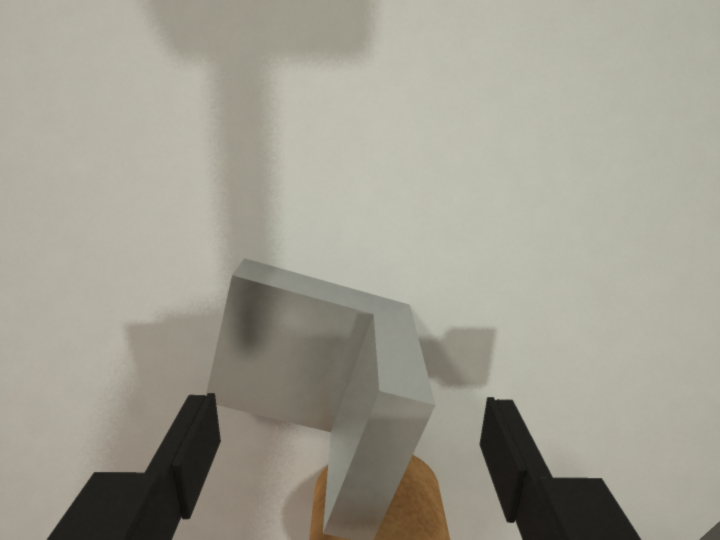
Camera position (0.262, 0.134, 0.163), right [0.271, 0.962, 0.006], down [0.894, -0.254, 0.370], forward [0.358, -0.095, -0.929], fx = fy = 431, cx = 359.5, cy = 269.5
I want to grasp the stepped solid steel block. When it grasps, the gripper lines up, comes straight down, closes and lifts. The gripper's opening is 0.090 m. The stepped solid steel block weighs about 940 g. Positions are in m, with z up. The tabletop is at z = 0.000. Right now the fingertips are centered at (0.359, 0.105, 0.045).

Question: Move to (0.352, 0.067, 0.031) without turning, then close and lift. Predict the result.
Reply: A finger hits the stepped solid steel block on the way in.

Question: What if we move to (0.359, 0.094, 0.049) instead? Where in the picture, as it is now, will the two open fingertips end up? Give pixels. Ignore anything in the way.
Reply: (186, 432) and (455, 435)

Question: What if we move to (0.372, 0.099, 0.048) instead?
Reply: (215, 455) and (476, 459)

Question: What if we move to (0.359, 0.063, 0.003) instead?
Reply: (157, 372) and (363, 376)
